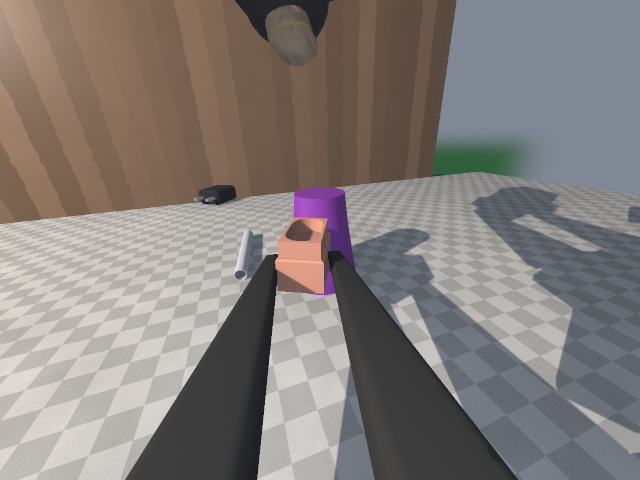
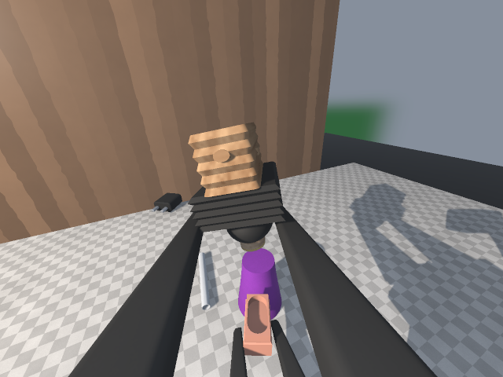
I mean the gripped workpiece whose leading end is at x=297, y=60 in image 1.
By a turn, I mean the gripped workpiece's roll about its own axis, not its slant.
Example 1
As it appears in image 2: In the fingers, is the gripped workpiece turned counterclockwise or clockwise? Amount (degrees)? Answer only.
Clockwise, 9°
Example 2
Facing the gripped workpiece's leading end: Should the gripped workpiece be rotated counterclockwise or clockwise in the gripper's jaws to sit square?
Clockwise
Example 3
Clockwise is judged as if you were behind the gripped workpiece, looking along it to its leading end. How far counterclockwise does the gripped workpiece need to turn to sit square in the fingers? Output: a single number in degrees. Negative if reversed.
9
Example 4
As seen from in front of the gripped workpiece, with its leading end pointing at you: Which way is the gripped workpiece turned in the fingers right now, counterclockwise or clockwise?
Counterclockwise
